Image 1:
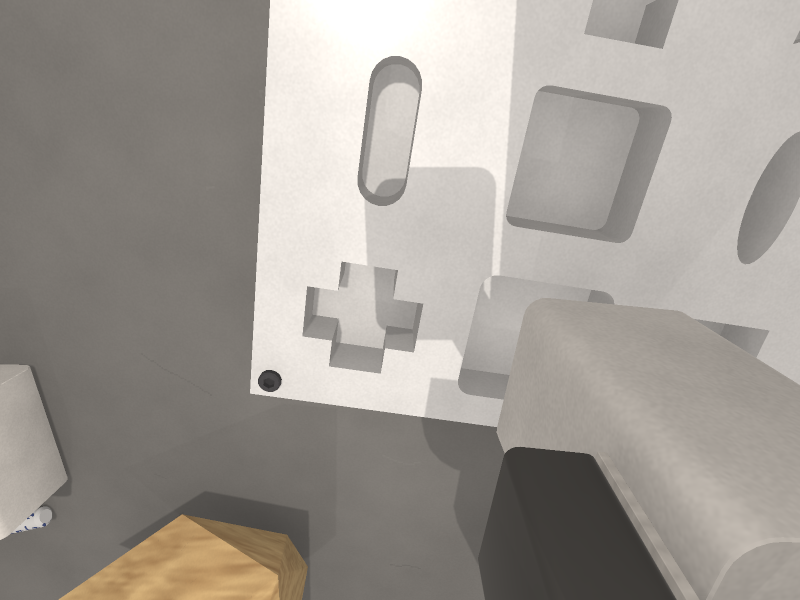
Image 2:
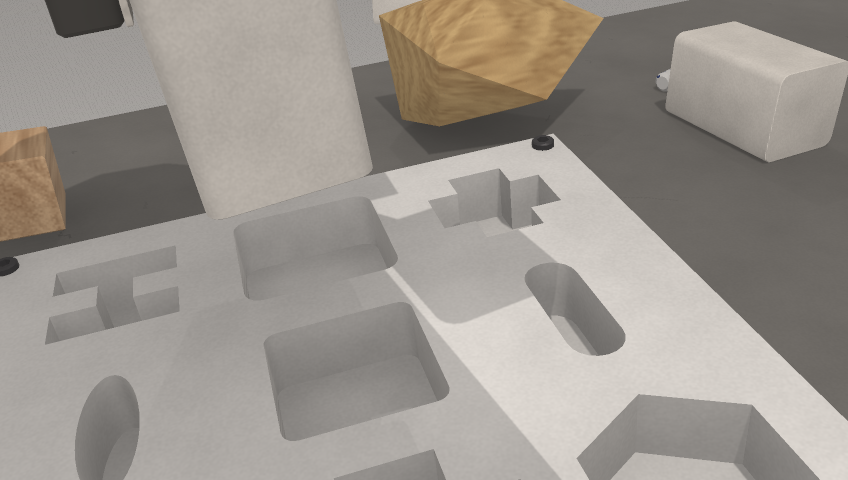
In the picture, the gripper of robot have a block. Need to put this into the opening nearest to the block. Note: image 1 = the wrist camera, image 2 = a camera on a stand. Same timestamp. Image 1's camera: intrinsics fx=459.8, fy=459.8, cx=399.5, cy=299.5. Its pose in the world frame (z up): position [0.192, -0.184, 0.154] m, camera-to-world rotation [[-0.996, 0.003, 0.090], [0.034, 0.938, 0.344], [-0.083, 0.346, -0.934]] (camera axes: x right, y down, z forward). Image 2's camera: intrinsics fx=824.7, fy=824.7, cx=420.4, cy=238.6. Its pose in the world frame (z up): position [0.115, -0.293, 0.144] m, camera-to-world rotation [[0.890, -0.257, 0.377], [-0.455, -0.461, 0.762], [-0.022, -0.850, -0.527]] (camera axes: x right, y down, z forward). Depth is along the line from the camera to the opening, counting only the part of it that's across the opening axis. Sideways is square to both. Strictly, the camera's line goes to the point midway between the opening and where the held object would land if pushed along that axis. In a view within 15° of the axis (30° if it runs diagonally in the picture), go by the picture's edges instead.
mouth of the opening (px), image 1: (533,345)
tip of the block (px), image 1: (589,379)
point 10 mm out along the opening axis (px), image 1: (544,363)
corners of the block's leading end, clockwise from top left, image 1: (527,295), (694,311), (641,451), (493,441)
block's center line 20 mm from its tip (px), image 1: (639,440)
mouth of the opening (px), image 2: (312,244)
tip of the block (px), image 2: (279,162)
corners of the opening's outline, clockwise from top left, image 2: (231,225), (367,193), (402,265), (245,304)
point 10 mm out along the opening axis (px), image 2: (304,209)
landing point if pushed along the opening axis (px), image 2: (301,259)
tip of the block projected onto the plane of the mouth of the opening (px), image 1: (551,329)

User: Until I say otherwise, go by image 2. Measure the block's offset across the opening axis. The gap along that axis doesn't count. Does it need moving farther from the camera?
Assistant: Yes.

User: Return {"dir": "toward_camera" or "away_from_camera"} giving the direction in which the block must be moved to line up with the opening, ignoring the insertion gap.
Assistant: {"dir": "away_from_camera"}

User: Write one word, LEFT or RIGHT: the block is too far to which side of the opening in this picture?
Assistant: LEFT

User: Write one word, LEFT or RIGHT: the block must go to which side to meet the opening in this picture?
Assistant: RIGHT

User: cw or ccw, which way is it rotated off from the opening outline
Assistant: ccw

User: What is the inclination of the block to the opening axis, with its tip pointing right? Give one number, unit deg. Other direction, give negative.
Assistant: 3
